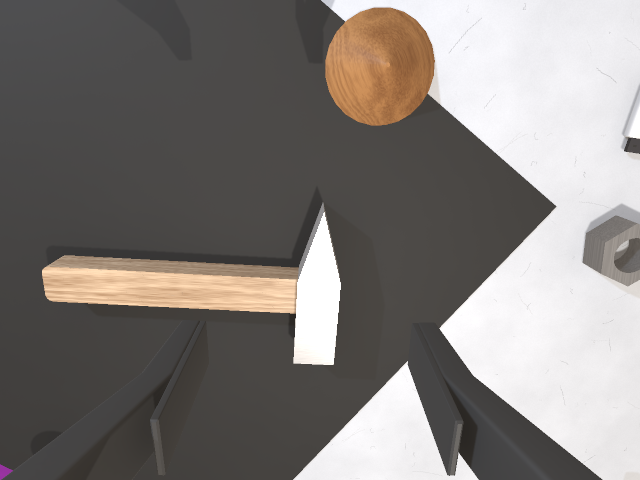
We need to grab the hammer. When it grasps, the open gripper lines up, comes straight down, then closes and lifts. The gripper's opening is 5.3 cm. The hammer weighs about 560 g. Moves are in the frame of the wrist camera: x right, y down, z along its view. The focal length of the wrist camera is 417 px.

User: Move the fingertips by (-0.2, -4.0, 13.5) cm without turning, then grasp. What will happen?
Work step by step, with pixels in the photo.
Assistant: Open fingertips: (266, 216) and (357, 218)
Their height above the table: 3.7 cm
Way in: clear.
Between the pads: nothing. They close 0.9 cm short of it.
Answer: The fingers miss it, and close on air.

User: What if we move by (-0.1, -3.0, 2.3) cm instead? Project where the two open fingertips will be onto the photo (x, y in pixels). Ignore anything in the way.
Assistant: (224, 230) and (391, 232)

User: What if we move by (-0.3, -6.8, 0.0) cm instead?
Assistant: (195, 81) and (396, 86)

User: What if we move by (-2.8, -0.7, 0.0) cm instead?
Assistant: (100, 314) and (303, 316)

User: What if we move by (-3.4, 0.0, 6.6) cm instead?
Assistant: (169, 303) and (295, 304)

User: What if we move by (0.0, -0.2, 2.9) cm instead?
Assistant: (231, 315) and (390, 317)

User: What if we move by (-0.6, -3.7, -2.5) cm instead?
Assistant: (143, 190) and (404, 195)

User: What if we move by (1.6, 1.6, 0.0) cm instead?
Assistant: (269, 401) and (469, 402)
